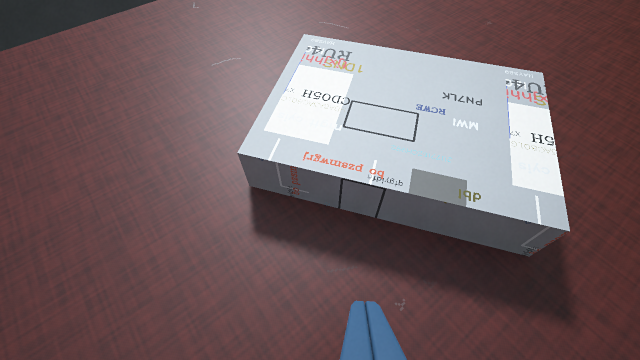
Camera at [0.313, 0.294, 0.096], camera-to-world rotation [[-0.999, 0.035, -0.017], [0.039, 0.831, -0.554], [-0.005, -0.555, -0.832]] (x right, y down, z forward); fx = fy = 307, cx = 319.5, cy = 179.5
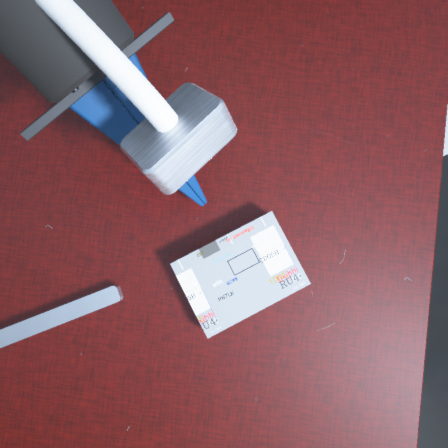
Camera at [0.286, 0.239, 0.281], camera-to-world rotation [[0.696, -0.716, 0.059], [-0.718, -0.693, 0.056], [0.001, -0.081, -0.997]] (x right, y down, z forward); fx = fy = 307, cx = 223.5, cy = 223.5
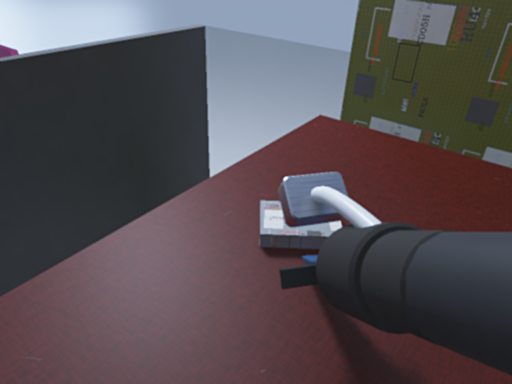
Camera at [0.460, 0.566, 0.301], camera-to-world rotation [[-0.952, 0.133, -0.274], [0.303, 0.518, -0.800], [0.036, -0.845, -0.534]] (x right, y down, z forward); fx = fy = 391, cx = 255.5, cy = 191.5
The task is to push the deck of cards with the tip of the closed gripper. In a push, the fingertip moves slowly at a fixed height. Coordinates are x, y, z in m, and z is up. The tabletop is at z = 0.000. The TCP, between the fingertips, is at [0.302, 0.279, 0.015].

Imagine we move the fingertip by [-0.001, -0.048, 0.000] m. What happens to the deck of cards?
It slides, and turns clockwise by about 10° (seen from above).
